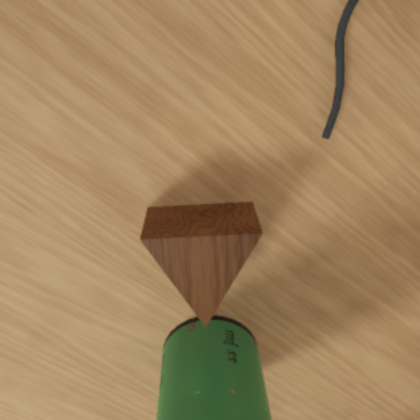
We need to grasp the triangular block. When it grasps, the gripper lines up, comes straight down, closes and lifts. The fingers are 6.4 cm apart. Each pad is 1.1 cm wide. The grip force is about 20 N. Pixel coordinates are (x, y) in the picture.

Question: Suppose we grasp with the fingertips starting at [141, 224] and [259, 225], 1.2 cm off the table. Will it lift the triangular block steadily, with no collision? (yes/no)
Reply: yes
